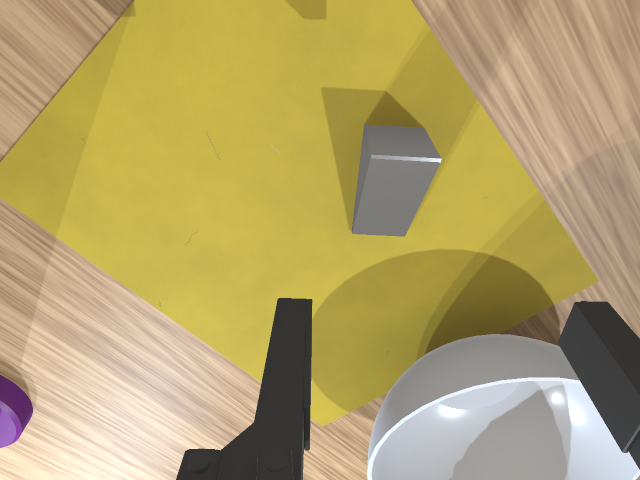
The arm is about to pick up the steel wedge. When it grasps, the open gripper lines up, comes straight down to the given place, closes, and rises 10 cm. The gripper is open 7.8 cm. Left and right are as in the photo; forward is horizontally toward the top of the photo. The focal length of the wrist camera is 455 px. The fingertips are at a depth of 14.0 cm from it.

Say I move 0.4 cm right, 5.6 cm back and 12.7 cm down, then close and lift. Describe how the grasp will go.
The fingers miss it, and close on air.
